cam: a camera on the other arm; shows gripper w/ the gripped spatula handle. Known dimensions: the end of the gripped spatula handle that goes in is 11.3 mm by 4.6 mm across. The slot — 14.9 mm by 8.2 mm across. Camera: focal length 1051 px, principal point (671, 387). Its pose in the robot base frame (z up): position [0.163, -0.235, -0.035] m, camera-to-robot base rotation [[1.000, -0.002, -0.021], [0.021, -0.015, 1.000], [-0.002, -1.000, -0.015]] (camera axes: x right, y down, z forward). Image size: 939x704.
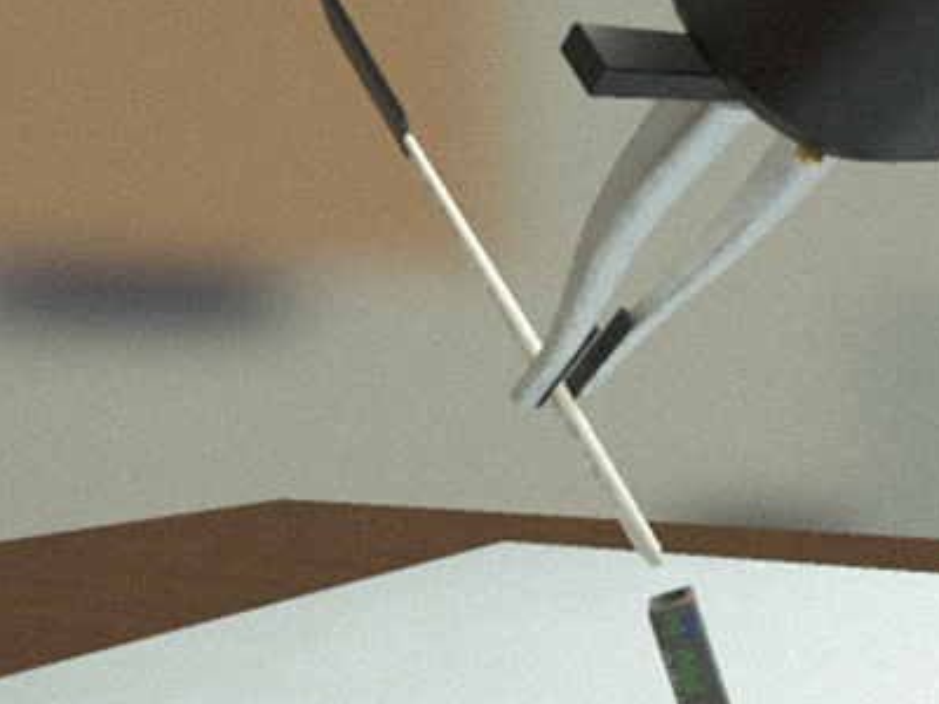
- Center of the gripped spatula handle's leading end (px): (657, 564)
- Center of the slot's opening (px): (670, 597)
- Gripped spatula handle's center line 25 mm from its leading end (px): (606, 477)
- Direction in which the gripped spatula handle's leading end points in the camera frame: [0.51, 0.86, 0.01]
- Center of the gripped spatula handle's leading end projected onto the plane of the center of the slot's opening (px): (668, 598)
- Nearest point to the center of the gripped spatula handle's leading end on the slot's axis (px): (659, 564)
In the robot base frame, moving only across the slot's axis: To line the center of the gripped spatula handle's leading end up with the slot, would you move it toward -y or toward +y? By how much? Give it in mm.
Unclear from this view: probably between 9.0 mm -y and 3.0 mm +y. I'd look again from closer, or from another side.
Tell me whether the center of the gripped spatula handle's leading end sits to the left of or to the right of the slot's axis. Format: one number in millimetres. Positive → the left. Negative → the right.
0.3
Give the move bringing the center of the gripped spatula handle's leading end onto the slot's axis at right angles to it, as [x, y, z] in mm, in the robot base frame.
[0.3, 0.1, 0.1]
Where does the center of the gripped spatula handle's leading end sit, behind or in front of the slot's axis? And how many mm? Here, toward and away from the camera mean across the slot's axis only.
Can't tell exactly from this view: probably between 5.0 mm in front and 8.0 mm behind. I'd look again from closer, or from another side.
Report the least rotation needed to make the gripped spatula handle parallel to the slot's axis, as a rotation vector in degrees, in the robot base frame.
[0, 12, 0]
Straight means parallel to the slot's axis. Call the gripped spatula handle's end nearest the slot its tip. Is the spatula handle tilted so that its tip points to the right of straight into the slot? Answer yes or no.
yes
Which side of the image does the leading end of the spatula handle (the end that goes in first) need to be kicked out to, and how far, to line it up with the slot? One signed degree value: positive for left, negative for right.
12°
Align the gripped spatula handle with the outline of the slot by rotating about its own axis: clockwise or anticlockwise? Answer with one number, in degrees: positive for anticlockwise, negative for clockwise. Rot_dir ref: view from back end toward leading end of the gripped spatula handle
-13
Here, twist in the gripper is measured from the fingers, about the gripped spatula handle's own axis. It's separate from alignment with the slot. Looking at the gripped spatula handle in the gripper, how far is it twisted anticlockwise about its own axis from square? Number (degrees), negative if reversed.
-33
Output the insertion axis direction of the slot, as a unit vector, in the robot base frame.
[0.31, 0.00, -0.95]
